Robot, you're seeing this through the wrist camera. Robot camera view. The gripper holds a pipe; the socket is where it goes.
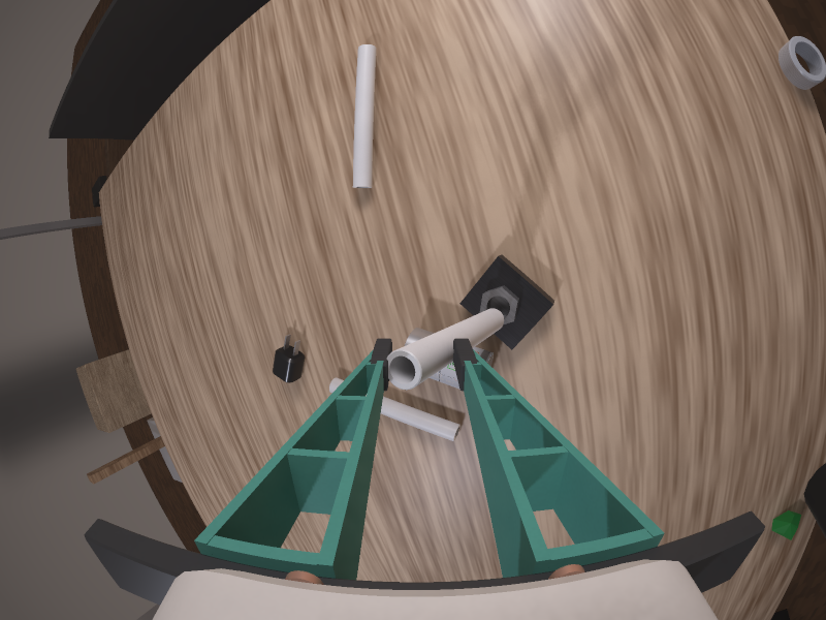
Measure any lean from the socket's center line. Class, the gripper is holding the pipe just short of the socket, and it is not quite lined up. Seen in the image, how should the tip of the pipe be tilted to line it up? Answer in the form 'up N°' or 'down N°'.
up 5°

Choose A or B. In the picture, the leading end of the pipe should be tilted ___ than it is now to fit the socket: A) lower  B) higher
B

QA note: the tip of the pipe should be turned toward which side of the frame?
Left

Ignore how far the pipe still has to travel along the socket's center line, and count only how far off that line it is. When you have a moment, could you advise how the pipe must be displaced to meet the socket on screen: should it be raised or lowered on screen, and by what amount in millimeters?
Raised, 7 mm

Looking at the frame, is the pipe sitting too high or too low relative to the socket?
Too low

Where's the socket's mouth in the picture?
(498, 307)

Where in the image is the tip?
(492, 319)

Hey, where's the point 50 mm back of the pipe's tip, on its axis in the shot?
(468, 333)

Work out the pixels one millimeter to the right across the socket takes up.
1.5

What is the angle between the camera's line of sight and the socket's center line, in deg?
17°

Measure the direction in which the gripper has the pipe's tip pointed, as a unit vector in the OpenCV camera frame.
[0.45, -0.12, 0.88]

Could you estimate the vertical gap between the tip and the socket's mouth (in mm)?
5 mm

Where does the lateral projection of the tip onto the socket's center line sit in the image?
(496, 309)

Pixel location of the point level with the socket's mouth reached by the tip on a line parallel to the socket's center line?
(494, 318)
